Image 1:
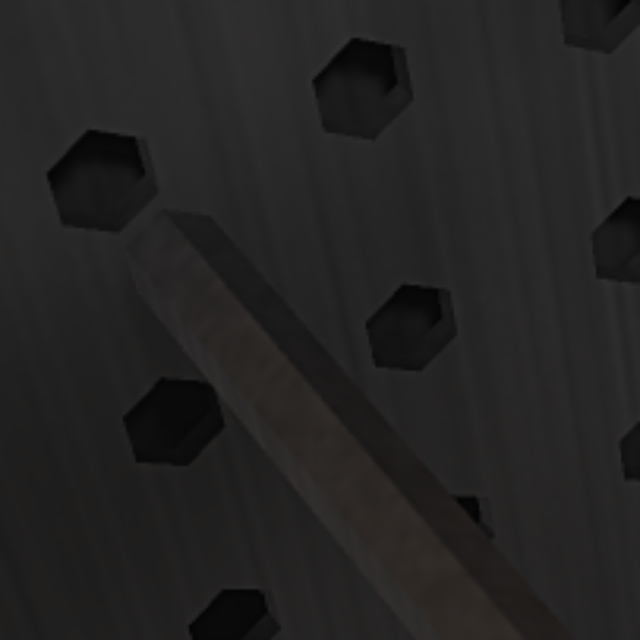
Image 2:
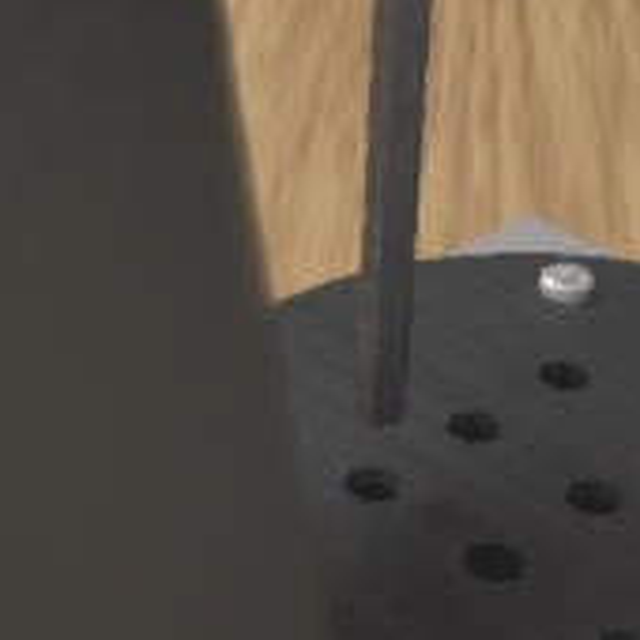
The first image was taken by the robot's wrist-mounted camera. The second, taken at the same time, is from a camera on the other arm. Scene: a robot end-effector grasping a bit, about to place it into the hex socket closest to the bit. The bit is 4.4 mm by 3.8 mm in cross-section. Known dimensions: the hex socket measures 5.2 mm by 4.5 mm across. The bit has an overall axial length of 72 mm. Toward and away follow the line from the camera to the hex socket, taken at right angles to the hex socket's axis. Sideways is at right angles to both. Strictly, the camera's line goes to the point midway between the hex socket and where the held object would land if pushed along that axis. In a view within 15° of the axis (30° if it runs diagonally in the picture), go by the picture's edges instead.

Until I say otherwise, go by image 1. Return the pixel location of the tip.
(171, 251)
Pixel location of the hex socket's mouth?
(103, 182)
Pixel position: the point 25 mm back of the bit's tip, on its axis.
(448, 584)
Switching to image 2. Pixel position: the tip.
(379, 414)
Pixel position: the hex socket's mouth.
(373, 483)
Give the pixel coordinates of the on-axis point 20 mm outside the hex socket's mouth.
(385, 269)
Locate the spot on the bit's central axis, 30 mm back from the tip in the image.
(399, 70)
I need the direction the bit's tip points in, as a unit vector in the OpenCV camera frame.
[-0.03, 0.91, 0.41]
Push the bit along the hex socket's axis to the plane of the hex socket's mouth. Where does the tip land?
(375, 481)
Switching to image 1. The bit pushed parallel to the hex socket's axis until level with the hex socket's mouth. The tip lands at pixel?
(110, 177)
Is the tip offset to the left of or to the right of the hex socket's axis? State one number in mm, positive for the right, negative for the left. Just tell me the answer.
0
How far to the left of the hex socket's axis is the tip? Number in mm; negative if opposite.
0
